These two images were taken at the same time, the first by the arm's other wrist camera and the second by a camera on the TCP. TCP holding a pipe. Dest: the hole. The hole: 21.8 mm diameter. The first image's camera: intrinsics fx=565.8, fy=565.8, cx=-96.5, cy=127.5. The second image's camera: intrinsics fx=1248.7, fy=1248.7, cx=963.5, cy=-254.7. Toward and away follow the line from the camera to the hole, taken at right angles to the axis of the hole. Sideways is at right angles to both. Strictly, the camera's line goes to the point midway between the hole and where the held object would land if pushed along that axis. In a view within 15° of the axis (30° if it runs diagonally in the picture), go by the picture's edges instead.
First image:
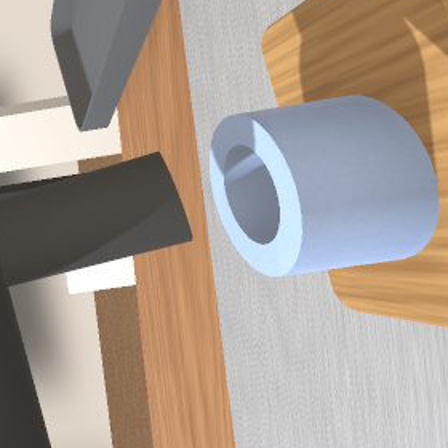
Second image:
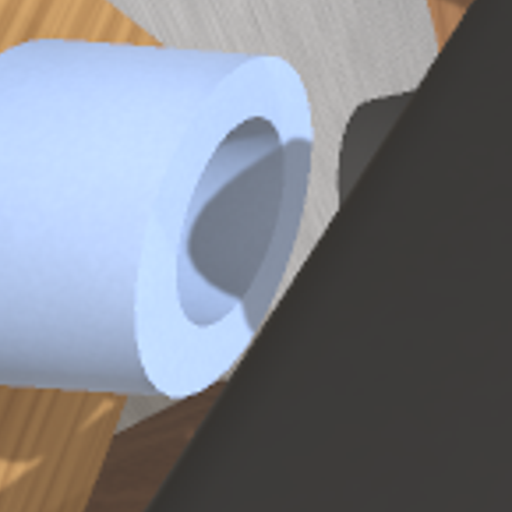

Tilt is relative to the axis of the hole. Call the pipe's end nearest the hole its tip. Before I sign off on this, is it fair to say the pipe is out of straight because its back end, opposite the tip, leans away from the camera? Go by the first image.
Yes

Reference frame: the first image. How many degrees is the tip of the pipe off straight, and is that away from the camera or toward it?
16°, toward the camera

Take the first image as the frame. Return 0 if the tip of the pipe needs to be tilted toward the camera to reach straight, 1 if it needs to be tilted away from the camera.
1

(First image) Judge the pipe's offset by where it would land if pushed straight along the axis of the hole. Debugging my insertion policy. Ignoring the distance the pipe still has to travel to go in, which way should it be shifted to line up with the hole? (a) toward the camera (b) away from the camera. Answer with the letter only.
a

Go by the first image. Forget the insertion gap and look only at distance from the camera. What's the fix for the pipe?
Move it toward the camera.

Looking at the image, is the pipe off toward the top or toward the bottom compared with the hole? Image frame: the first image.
It's off toward the top of the image.

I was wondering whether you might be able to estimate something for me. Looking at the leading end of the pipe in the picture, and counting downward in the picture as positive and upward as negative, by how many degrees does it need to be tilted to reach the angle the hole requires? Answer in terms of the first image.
+7°

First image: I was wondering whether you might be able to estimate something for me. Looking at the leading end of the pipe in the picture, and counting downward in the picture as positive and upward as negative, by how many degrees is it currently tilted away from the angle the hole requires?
-7°

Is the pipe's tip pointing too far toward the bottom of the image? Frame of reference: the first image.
No
